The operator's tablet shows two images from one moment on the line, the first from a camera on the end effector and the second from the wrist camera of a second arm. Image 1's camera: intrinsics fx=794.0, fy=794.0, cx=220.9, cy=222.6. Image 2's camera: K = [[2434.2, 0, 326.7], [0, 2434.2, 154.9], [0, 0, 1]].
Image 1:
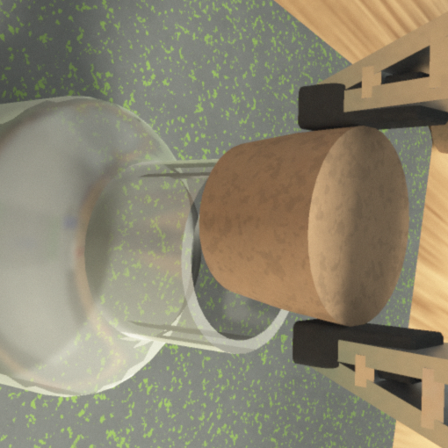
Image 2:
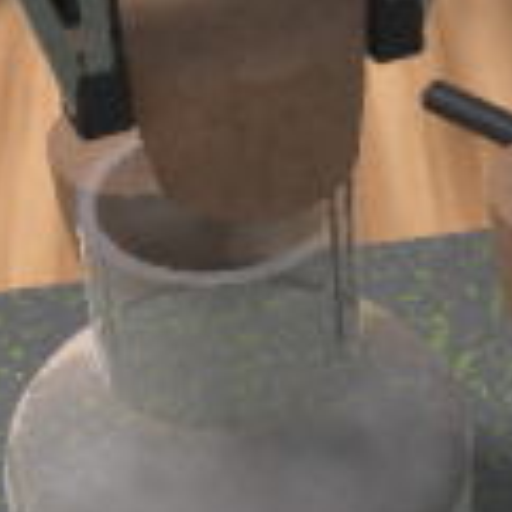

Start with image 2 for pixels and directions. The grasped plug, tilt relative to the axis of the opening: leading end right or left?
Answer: right
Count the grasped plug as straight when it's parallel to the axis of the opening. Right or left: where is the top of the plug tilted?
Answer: left
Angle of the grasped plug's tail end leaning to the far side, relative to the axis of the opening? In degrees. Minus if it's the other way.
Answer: -1
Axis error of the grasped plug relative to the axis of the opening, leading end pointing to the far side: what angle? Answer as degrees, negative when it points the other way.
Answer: 1
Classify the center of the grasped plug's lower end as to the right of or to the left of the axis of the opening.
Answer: right
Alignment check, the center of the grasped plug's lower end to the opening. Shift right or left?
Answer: left
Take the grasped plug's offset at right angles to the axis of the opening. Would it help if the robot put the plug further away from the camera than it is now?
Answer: No
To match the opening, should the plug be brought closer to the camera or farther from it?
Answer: Closer
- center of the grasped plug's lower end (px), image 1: (248,218)
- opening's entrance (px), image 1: (247,255)
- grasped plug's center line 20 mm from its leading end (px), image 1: (347,225)
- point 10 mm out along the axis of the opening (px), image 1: (293,258)
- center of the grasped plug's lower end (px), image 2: (255,156)
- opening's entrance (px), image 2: (215,195)
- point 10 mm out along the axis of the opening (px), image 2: (209,132)
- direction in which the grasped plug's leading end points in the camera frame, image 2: [0.08, 0.79, 0.61]
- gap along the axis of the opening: 2.2 mm
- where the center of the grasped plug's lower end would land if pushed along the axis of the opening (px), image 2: (256,170)
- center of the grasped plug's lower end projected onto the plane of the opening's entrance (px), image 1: (238,218)
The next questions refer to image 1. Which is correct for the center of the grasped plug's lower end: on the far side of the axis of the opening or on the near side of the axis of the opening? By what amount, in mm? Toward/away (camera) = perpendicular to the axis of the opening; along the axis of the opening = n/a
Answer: near side, 3.0 mm
